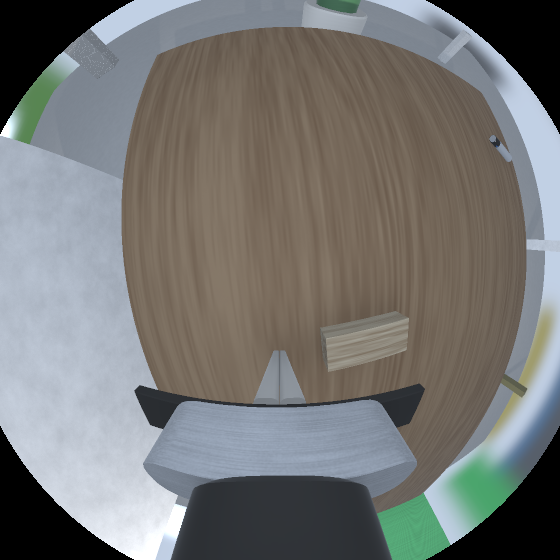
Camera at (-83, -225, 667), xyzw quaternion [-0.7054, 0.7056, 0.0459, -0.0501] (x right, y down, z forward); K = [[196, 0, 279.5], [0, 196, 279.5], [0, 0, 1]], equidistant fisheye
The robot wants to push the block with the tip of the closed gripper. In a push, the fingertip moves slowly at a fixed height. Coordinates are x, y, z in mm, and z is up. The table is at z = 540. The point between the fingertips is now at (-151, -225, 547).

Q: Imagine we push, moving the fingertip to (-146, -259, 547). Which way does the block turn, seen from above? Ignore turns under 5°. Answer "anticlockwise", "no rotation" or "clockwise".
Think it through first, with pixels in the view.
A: The push goes from (279, 355) to (328, 347).
In the view, it goes mostly right.
The center of mass is at (365, 340).
The push's line passes through the center of mass.
Pushing right, through the center of mass, slides it with almost no turn.
Answer: no rotation
